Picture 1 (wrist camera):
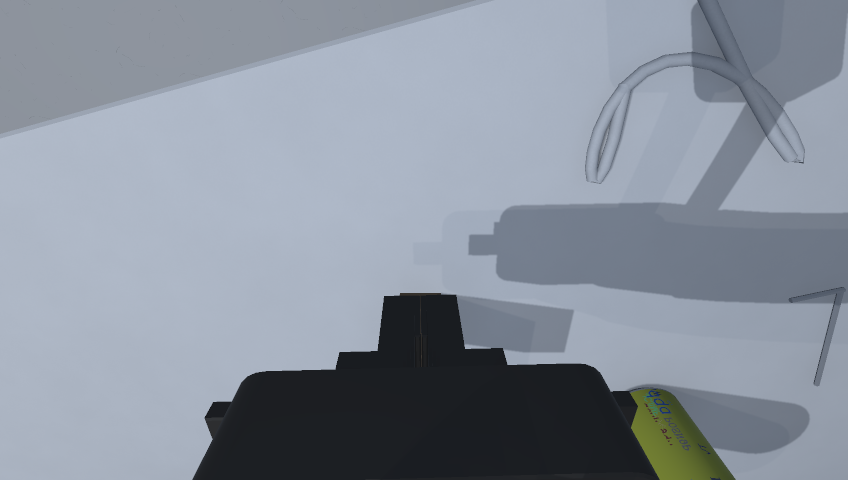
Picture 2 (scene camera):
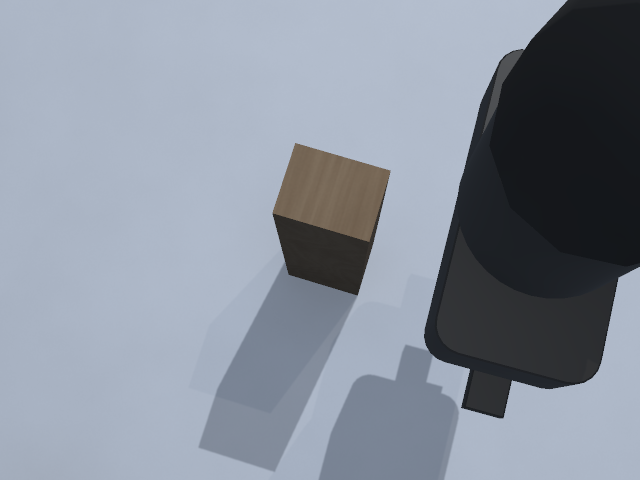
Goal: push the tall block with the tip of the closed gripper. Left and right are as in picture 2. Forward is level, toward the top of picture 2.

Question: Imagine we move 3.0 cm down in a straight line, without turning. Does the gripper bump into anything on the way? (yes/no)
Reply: no
